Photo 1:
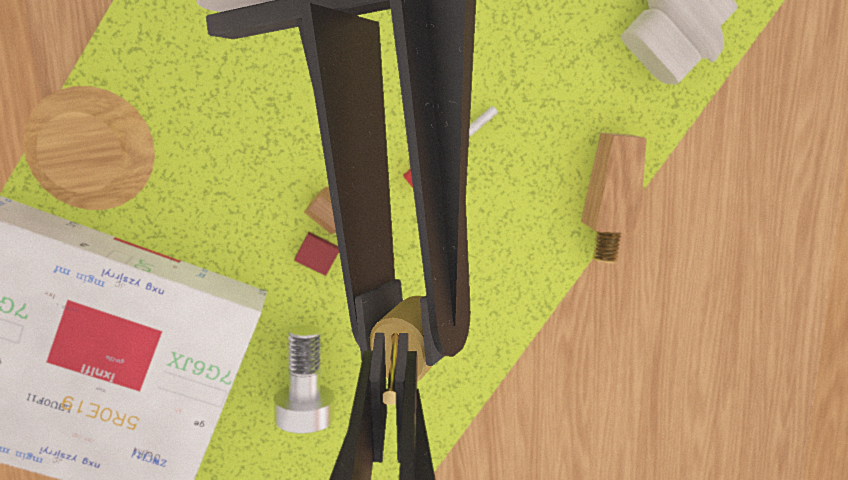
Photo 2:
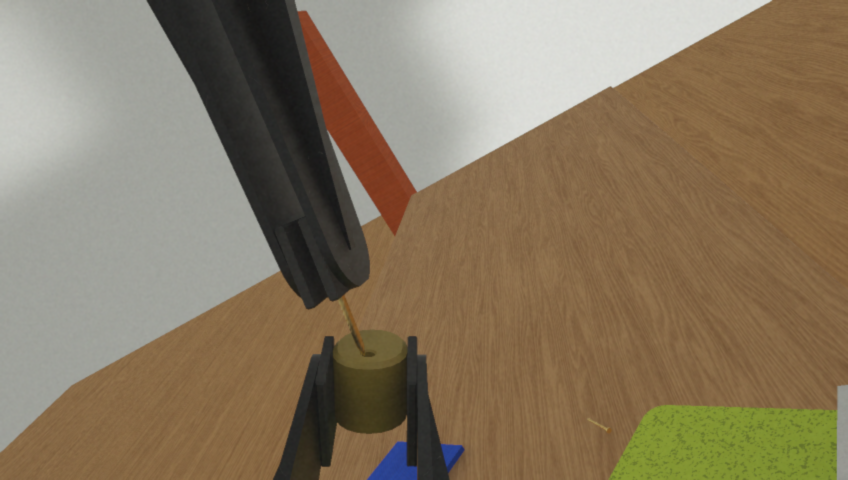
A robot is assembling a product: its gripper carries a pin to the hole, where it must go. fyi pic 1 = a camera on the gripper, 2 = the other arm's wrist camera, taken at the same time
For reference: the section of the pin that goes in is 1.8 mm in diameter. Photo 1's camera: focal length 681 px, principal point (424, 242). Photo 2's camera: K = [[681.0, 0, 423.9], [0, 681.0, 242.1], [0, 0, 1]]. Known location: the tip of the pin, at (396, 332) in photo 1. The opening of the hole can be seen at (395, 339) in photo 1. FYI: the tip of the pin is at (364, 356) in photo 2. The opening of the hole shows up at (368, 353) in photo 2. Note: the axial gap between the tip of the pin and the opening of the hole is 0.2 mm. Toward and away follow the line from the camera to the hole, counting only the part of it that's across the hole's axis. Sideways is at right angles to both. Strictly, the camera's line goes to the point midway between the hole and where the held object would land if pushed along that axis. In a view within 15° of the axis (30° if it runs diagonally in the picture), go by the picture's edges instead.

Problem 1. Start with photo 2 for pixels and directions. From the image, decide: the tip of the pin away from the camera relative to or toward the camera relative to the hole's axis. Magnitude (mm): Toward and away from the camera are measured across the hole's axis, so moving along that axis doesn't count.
Toward, 1.9 mm
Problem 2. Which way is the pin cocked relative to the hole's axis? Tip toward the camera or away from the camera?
Toward
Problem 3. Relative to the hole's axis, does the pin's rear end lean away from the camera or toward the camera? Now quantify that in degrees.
Away, 13°
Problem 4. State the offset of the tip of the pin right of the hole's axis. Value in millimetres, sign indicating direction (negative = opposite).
-0.8
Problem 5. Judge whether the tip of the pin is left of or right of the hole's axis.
Left
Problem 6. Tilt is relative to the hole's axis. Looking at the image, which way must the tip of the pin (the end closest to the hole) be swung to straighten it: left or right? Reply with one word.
left
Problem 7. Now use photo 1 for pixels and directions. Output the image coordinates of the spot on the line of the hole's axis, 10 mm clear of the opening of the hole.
(378, 355)
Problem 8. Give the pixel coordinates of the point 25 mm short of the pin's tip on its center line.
(390, 393)
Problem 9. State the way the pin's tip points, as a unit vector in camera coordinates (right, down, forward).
[0.01, -0.44, 0.90]
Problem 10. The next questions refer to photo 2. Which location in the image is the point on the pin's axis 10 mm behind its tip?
(348, 315)
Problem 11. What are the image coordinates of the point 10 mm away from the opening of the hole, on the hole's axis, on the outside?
(367, 312)
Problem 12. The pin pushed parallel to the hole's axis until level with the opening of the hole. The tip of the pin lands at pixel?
(364, 357)
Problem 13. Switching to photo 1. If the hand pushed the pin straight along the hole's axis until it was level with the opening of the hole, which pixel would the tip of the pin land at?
(396, 332)
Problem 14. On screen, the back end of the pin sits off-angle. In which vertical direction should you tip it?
Up
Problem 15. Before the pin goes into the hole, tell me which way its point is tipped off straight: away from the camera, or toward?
Away
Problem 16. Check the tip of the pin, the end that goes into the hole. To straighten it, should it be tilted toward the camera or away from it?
Toward the camera
